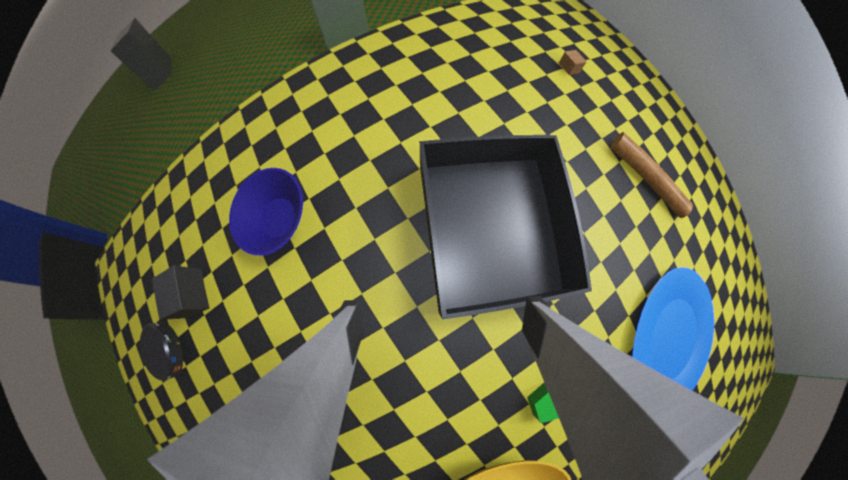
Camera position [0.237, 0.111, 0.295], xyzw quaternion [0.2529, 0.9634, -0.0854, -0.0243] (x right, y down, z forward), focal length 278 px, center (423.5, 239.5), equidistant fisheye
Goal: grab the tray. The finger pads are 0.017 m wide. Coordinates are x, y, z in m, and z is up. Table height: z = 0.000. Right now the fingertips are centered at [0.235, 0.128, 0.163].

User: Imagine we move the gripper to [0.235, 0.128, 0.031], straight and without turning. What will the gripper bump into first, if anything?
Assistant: The tray

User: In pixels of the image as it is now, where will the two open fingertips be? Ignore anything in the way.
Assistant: [391, 304] and [474, 302]

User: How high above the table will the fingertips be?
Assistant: 0.031 m

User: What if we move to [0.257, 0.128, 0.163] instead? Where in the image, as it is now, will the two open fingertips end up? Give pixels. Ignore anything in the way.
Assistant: [325, 337] and [486, 337]

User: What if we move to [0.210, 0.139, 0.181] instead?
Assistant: [418, 315] and [589, 304]
